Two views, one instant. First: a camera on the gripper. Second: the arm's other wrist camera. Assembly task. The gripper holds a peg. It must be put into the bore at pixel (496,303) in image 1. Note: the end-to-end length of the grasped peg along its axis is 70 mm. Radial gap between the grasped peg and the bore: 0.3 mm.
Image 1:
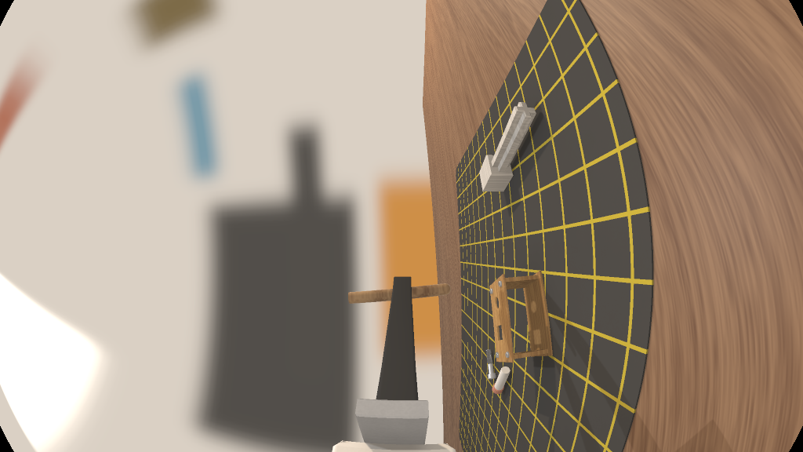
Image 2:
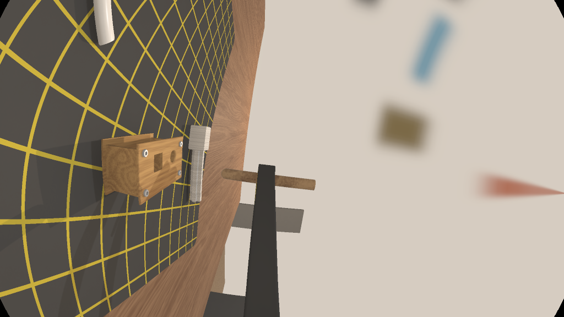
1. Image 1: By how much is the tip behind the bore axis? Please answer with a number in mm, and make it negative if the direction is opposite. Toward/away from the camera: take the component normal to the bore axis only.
-7.8
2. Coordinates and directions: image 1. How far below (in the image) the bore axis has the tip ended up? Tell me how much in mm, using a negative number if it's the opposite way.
-13.0
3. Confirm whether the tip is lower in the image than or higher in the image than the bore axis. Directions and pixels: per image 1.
higher
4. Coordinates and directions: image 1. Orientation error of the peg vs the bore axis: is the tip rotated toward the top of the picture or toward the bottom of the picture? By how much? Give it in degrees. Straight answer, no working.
4° up
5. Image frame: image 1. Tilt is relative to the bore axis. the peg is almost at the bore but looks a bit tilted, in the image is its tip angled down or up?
its tip is angled up.
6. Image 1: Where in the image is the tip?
(450, 288)
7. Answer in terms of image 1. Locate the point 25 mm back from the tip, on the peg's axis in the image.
(414, 292)
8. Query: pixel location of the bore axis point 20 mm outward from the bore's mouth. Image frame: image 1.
(470, 305)
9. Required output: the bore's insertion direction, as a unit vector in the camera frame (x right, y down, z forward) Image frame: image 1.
[1.00, -0.03, -0.01]
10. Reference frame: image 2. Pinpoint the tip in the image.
(221, 173)
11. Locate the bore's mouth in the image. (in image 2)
(173, 156)
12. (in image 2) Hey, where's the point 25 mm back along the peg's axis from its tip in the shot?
(253, 177)
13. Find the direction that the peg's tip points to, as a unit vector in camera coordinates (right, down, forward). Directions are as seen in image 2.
[-0.99, -0.13, -0.04]
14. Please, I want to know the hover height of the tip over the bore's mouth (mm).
35.2
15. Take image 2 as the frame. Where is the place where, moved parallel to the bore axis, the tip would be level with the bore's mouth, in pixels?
(179, 167)
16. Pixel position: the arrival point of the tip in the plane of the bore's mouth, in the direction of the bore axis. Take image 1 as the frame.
(498, 285)
